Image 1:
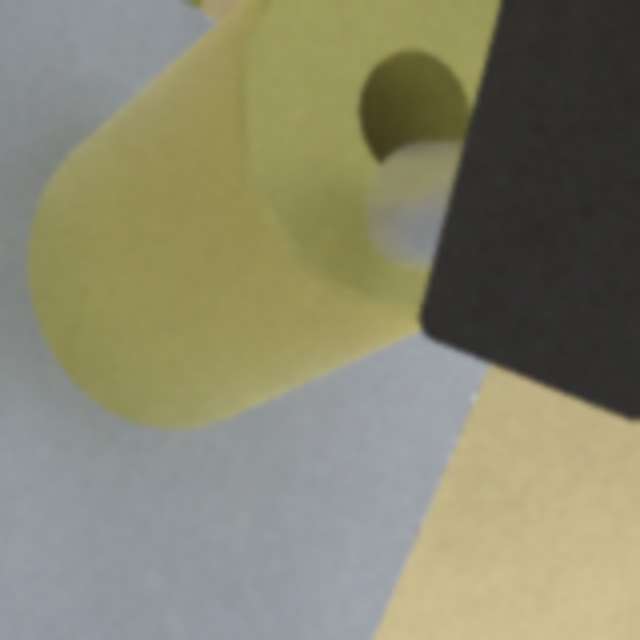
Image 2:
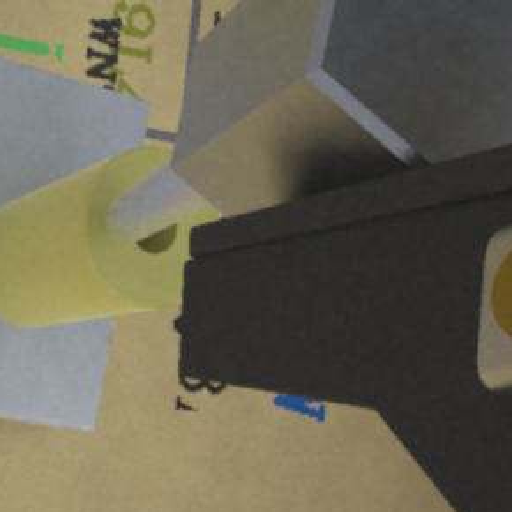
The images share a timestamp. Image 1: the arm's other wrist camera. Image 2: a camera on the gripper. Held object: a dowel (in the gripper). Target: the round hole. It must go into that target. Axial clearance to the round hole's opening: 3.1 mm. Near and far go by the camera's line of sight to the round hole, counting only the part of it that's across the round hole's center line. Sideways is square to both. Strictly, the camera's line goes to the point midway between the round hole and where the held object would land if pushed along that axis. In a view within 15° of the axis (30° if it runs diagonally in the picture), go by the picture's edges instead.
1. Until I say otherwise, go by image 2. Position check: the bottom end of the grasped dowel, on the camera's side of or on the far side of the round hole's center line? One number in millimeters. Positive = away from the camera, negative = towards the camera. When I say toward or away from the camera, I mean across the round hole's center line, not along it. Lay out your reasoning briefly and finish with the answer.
Image 2: tip at (129, 218), round hole at (154, 227)
Image 1: tip at (415, 205), round hole at (415, 116)
Let g be the gap along the axis, d the offset away from image 2's camera, and s the offset downward in image 2
s ≈ -1.8 mm
In image 2 it looks -2.3 mm out along the axis: 0.59 g + 0.81 d + 0.01 s = -2.3
In image 1 it looks 3.4 mm across the axis (down is positive): -0.86 d + 0.51 s = 3.4
Solving: g = 3.0 mm, d = -5.0 mm
=> -5.0

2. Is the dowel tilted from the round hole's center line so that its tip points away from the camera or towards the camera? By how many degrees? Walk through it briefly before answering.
If it were straight, the dowel would be seen about 35° from end-on
It's seen about 18° from end-on
Its tail end leans 35 - 18 = 17° towards the camera, so its tip points away from the camera
=> 17° away

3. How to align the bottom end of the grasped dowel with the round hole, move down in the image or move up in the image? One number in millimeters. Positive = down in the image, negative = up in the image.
1.8

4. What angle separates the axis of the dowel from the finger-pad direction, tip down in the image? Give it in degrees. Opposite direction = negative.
-1
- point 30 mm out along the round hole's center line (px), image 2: (368, 165)
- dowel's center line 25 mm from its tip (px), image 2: (214, 166)
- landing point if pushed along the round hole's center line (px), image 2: (113, 222)
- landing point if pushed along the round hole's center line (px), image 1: (382, 223)
